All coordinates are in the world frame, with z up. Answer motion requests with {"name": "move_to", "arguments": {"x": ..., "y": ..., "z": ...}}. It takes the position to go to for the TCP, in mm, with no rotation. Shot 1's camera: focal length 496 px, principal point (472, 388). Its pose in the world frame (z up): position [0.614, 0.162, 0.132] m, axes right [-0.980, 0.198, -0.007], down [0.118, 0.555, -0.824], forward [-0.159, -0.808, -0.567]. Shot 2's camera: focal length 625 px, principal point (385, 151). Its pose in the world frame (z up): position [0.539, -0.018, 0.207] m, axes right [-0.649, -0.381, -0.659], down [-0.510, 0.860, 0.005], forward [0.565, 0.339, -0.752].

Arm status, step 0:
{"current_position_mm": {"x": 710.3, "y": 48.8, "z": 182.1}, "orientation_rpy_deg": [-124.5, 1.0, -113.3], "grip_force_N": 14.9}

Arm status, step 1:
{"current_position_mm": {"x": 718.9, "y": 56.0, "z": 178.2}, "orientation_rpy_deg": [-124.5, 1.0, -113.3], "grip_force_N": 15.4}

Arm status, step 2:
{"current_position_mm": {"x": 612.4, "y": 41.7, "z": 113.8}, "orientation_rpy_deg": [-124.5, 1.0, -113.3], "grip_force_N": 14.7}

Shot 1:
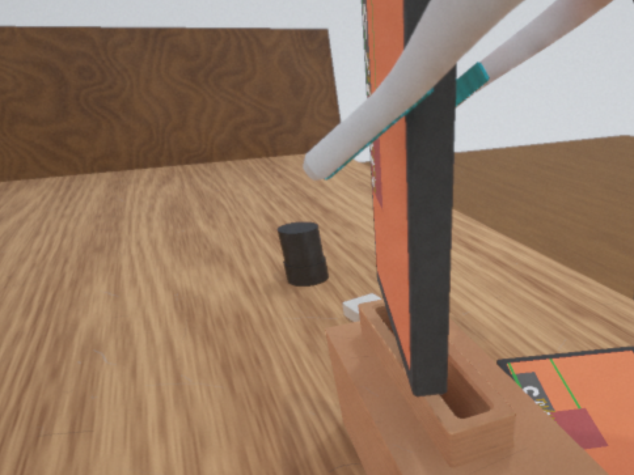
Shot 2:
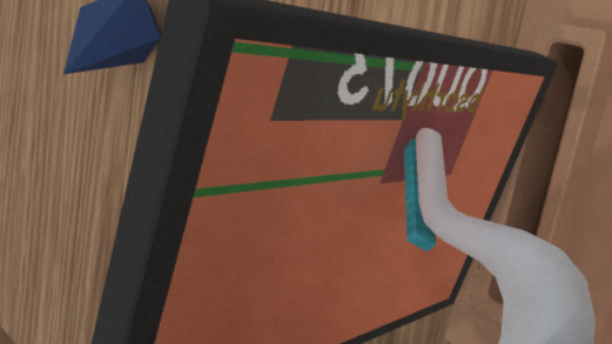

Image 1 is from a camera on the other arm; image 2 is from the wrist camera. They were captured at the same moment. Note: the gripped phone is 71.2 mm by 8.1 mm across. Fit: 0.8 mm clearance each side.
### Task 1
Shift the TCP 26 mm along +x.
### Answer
{"name": "move_to", "arguments": {"x": 638.4, "y": 41.7, "z": 113.8}}

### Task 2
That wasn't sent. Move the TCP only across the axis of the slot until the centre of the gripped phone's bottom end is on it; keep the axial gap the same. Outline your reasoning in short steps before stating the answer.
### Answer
Now at {"x": 612.4, "y": 41.7, "z": 113.8}
Move by {"x": -4.8, "y": -4.3, "z": 0.0}
x: 612.4 - 4.8 = 607.6
y: 41.7 - 4.3 = 37.4
z: 113.8 + 0.0 = 113.8
Answer: {"name": "move_to", "arguments": {"x": 607.6, "y": 37.4, "z": 113.8}}
